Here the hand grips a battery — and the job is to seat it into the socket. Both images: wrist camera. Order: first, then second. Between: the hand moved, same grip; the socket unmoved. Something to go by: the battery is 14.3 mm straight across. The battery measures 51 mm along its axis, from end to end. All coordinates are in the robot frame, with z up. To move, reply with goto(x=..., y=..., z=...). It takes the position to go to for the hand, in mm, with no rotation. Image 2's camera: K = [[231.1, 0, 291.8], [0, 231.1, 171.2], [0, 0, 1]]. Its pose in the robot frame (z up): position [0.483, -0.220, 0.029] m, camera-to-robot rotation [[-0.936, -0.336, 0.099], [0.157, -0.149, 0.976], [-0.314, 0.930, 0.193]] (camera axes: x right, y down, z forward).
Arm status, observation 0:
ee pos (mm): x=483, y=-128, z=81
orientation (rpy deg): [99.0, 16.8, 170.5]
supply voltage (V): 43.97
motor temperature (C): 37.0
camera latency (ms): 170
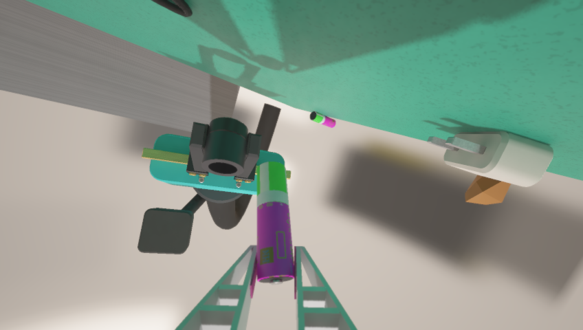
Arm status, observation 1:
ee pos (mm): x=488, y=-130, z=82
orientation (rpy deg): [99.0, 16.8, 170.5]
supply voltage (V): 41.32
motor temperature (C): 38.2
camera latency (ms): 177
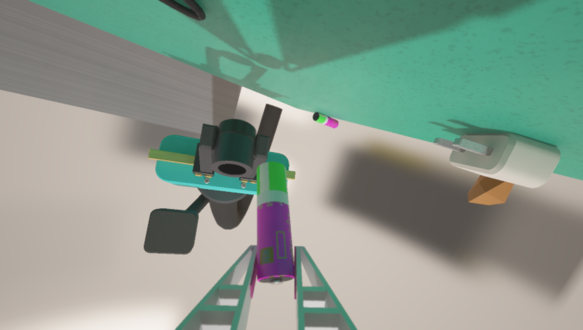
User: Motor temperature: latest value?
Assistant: 38.2 C
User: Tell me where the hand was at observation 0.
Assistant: x=483, y=-128, z=81
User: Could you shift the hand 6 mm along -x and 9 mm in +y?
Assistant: goto(x=482, y=-121, z=82)
